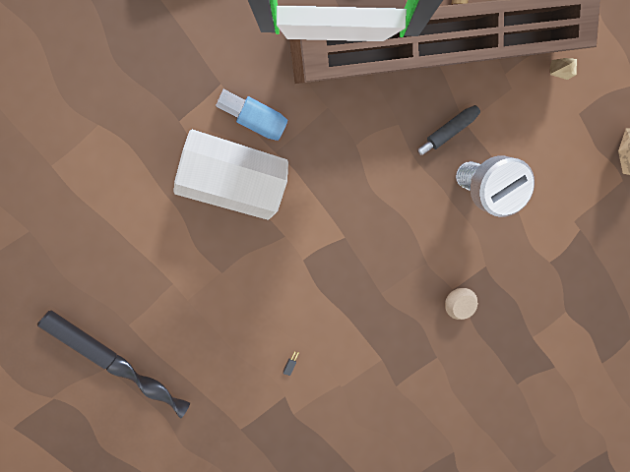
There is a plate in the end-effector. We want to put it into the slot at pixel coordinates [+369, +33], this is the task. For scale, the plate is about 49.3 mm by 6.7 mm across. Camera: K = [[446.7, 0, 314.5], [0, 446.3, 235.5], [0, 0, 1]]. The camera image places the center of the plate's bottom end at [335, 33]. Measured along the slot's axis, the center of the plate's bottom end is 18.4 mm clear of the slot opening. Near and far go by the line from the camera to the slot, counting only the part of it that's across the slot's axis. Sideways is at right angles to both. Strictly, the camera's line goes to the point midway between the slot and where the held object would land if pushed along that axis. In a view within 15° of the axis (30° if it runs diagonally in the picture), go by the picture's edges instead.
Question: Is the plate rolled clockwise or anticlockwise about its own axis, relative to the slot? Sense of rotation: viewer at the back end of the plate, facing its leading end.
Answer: clockwise

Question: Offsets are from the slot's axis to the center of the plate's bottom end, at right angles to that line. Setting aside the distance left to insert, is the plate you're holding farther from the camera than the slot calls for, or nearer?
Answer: Nearer

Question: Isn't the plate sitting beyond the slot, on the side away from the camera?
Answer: No

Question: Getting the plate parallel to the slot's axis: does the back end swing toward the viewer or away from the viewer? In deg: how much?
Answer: 11.0° away

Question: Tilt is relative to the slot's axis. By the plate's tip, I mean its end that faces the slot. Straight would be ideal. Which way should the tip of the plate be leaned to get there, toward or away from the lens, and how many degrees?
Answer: Toward the lens, 11.0°
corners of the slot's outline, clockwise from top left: [325, 30], [411, 21], [412, 36], [326, 45]
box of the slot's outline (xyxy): [325, 21, 412, 45]
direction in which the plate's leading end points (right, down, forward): [0.01, -0.33, 0.94]
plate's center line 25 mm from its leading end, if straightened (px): [347, 26]
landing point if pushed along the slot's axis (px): [327, 37]
